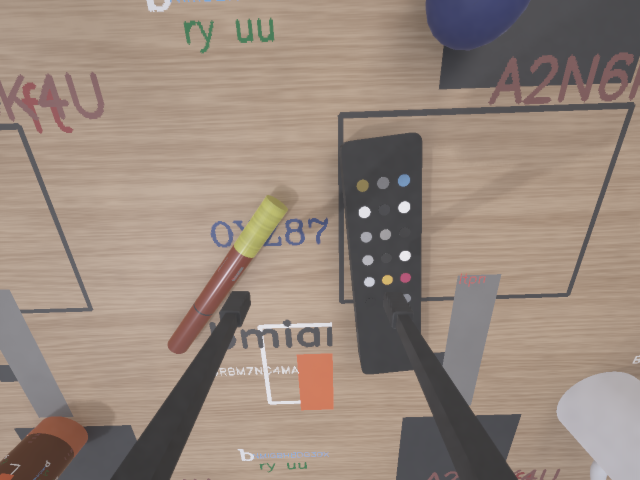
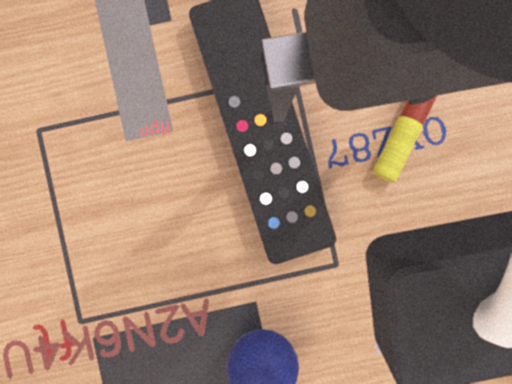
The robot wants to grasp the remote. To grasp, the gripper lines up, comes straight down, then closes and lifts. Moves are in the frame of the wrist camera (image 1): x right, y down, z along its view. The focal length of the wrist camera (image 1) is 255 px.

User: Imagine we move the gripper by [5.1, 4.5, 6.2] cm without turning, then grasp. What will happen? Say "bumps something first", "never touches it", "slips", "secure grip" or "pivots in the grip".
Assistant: secure grip
